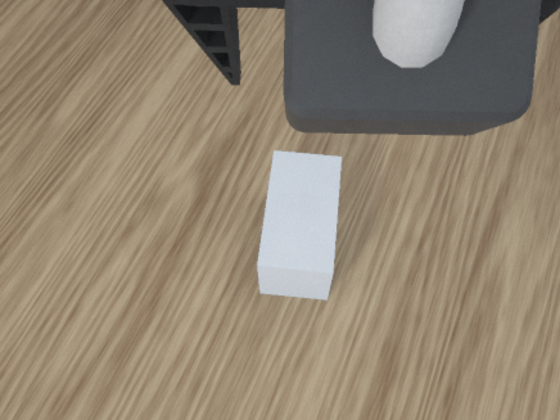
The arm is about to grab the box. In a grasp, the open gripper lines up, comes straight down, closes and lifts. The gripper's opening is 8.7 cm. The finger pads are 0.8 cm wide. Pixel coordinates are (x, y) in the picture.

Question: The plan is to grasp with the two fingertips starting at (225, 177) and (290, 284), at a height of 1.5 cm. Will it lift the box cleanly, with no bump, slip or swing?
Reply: No.
